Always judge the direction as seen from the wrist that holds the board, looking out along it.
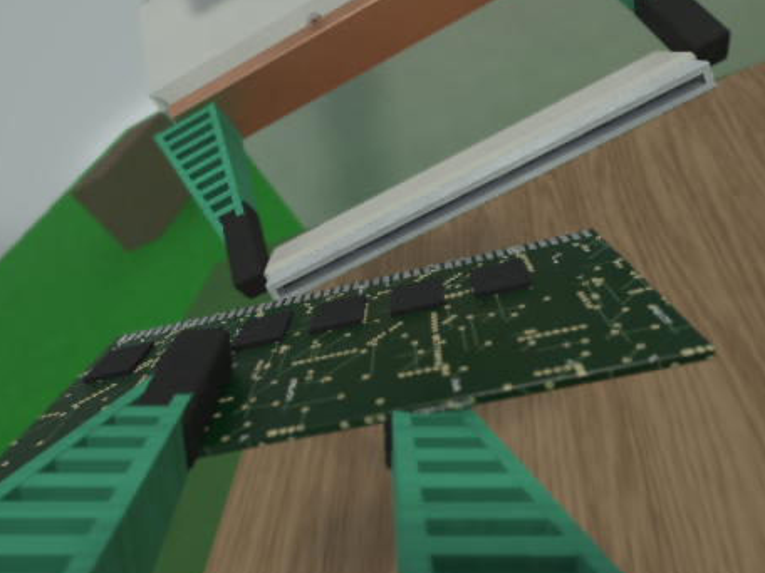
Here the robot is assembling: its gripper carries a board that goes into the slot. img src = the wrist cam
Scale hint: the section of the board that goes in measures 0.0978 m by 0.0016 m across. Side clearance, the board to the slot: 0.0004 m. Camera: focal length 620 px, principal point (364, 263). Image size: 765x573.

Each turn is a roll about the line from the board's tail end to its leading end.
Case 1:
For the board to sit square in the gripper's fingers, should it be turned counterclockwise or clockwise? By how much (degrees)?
15 degrees clockwise

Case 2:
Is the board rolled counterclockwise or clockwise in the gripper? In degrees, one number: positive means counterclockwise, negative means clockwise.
15
